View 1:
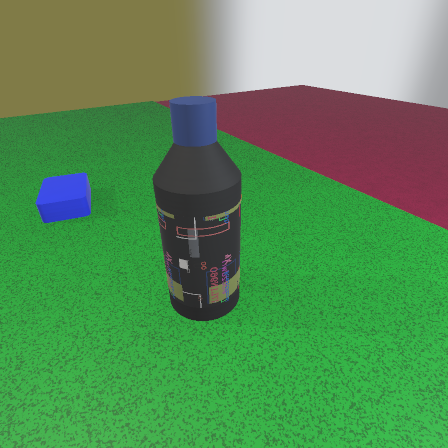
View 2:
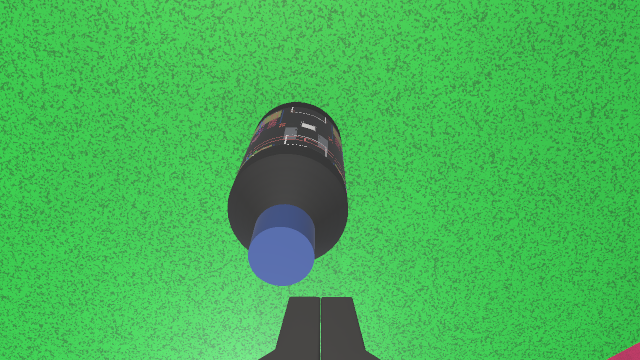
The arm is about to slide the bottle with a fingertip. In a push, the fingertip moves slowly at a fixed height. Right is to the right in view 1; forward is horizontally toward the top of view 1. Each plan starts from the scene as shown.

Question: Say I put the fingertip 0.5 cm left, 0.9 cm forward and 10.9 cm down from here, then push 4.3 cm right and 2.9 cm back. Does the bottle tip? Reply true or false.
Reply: true

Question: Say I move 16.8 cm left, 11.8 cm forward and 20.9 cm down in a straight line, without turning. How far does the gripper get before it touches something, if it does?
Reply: All the way
